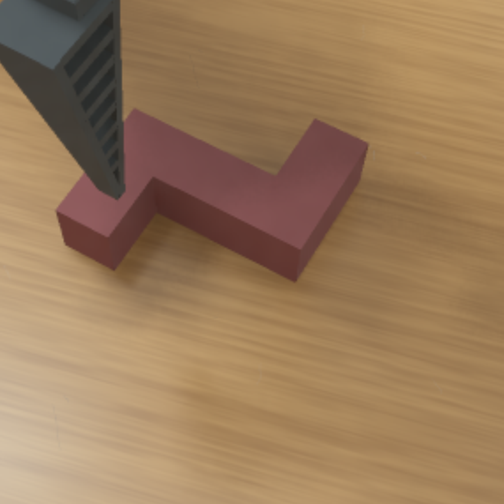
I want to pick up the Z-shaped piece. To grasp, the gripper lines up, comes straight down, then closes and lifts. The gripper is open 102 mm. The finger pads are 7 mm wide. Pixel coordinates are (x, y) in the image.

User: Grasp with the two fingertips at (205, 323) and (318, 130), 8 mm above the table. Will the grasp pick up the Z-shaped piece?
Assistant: Yes.
